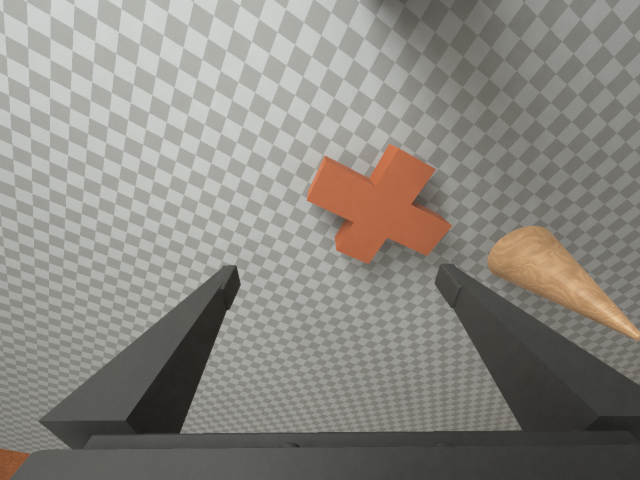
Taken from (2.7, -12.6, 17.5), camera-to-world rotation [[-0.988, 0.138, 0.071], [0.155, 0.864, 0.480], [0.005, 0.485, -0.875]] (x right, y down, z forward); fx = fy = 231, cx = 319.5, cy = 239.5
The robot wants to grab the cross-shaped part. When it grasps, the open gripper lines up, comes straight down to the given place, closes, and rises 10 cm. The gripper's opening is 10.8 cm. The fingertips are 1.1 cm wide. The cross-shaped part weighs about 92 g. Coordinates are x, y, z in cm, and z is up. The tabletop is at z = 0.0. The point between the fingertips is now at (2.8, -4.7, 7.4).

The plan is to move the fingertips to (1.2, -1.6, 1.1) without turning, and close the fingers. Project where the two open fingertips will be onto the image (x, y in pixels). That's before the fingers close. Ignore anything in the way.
(292, 256) and (420, 255)

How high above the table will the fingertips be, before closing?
1.1 cm

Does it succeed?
No.

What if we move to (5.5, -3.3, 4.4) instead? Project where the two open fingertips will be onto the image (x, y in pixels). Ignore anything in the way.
(221, 269) and (376, 268)

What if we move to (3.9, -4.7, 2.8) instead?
(244, 238) and (393, 237)

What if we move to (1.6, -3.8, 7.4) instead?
(266, 284) and (458, 283)

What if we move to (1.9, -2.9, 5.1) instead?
(271, 274) and (433, 273)
